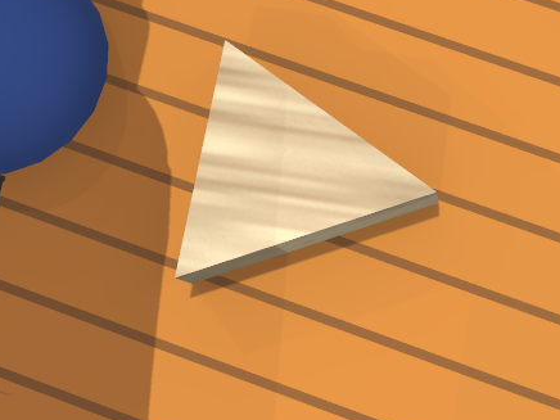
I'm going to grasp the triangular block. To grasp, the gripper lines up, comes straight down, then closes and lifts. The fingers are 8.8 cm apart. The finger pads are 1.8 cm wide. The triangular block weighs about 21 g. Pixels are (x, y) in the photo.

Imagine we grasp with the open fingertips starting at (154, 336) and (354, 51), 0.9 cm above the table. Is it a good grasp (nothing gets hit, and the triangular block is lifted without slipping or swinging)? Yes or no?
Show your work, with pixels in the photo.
Way in: clear.
The fingers overlap it by 1.1 cm from their tips.
Width at the pads: 5.4 cm
Once gripped, the pads press on it head-on.
Weight: about 21 g
Center of mass: (284, 174), 0.9 cm horizontally from the middle of where it's gripped
The pads can hold that.
Answer: Yes
